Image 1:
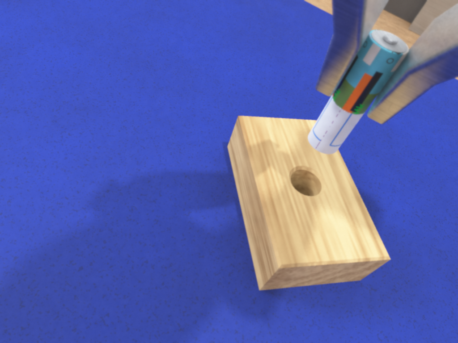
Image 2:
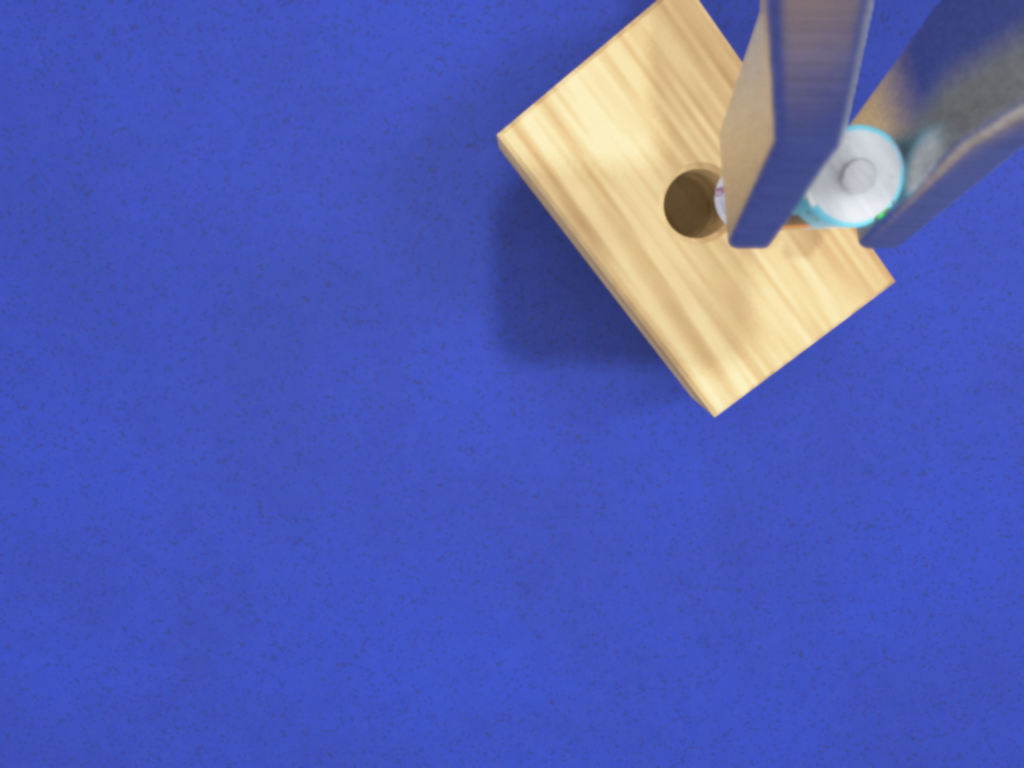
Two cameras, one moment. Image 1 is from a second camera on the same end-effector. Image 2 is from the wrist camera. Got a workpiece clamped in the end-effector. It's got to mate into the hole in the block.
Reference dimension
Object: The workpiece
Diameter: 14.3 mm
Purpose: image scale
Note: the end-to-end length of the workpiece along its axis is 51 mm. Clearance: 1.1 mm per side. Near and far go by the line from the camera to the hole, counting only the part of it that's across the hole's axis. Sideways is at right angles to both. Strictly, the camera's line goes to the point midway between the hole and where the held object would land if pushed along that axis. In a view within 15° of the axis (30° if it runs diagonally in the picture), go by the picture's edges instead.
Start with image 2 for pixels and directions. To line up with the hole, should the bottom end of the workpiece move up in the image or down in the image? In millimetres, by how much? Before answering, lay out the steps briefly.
Tip at [748, 196], hole at [698, 203]
Gap along the axis ≈ 25.6 mm
Pushed straight in, it lands at [715, 202]
Its miss has a component of 0.8 px up in the image
Scale that way ≈ 4.26 px/mm
Offset = 0.8 / 4.26 = 0.2 mm
So: Down, 0.2 mm

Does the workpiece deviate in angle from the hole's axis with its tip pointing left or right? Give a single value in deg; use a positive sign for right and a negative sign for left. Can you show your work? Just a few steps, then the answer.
Tip at [748, 196]
50 mm back along its center line: [855, 176]
If it were straight, that would be at [855, 176]
The difference has a component of 0.0 px right
At about 6.98 px/mm, that's 0.0 / 6.98 = 0.0 mm
Its tail end leans asin(0.0 / 50) = 0° that way
So: 0
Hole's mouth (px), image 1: [307, 180]
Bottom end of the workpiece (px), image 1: [322, 142]
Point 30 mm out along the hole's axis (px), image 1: [335, 140]
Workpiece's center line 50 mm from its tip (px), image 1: [389, 40]
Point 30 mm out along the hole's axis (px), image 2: [734, 196]
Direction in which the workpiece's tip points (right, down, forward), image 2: [0.00, -0.19, 0.98]
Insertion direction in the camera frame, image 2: [0.00, -0.19, 0.98]
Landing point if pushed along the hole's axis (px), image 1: [300, 177]

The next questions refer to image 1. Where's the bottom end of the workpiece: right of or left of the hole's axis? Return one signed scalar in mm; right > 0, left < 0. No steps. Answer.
-4.0

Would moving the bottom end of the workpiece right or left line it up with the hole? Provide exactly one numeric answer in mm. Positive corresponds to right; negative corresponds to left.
4.0
